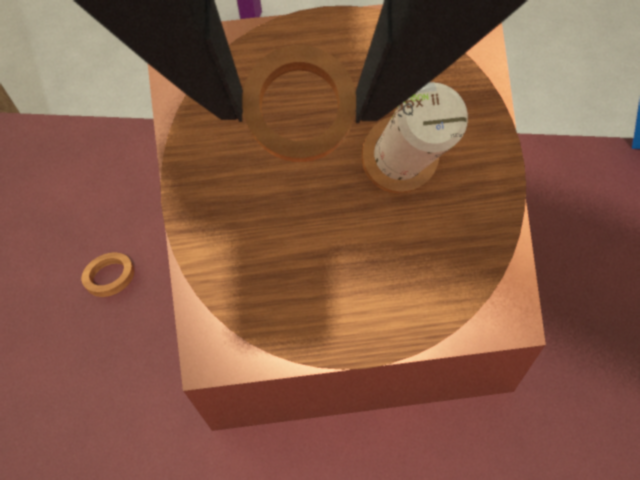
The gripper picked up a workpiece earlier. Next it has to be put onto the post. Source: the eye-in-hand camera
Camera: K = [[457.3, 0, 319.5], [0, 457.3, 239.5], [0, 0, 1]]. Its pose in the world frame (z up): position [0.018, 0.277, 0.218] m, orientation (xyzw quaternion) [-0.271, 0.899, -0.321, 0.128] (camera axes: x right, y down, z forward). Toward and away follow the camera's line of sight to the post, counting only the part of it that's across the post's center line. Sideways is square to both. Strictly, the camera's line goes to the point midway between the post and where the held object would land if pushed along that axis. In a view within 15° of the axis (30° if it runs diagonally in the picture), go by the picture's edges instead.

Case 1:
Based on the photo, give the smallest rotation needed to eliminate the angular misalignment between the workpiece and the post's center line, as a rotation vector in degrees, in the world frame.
[0, 0, 0]
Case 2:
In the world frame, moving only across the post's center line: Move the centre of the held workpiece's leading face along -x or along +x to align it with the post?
-x
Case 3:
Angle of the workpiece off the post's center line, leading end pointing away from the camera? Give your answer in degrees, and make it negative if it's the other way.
0.3
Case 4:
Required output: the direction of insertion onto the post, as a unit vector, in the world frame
[0.41, -0.47, -0.78]
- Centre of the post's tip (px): (434, 115)
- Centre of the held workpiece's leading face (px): (299, 108)
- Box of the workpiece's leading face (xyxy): [245, 54, 354, 162]
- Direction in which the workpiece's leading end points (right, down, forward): [-0.02, 0.03, 1.00]
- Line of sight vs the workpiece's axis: 17.9°
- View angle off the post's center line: 22.8°
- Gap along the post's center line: 4.0 mm
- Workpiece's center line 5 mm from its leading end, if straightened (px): (299, 101)
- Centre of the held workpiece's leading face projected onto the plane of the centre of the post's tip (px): (300, 113)
